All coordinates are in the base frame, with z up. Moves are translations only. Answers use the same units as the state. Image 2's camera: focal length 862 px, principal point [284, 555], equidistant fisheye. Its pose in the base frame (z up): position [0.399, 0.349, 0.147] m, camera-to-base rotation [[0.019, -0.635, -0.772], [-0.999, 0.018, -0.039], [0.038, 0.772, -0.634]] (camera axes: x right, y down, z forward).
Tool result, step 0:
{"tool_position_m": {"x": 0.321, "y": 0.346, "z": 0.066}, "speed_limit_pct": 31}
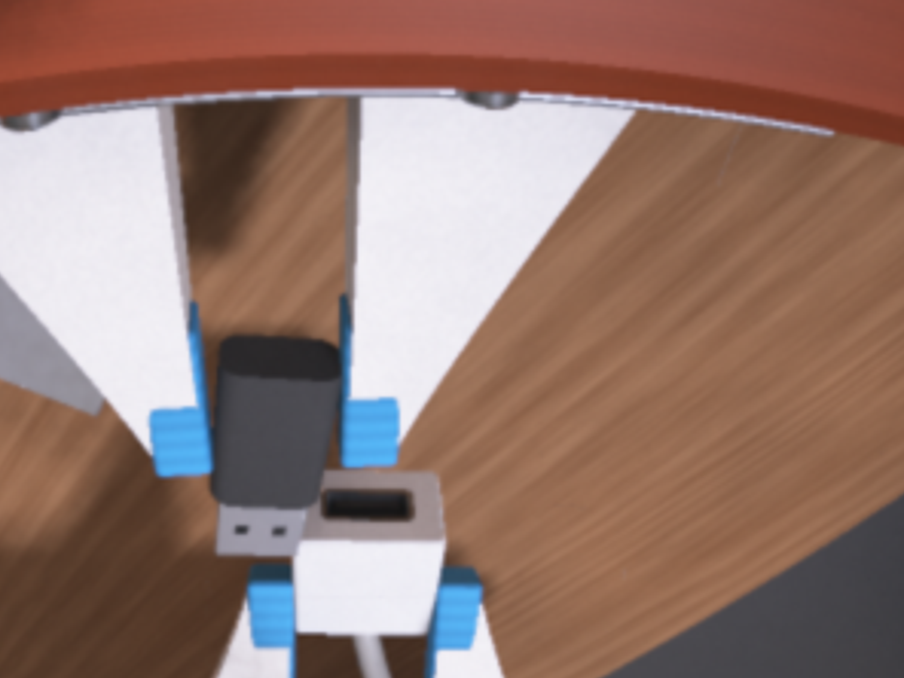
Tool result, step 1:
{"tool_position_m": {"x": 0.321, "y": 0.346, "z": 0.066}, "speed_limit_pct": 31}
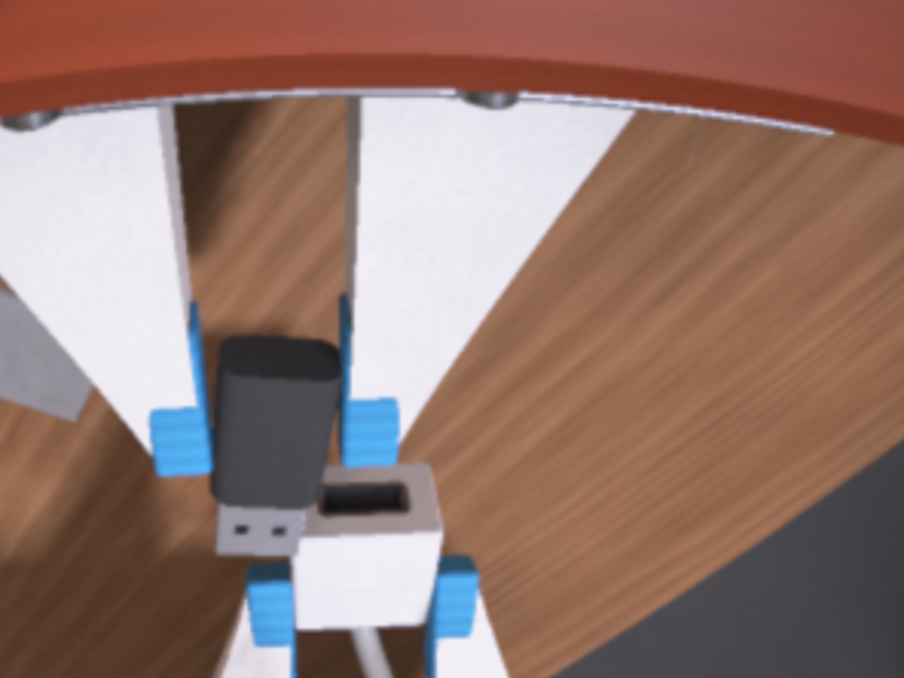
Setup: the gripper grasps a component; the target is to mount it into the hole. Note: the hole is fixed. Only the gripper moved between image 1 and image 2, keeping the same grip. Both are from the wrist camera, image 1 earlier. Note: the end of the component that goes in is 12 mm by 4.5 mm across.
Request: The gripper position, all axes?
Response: {"x": 0.321, "y": 0.346, "z": 0.066}
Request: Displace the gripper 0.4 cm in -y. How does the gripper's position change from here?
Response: {"x": 0.000, "y": -0.004, "z": 0.000}
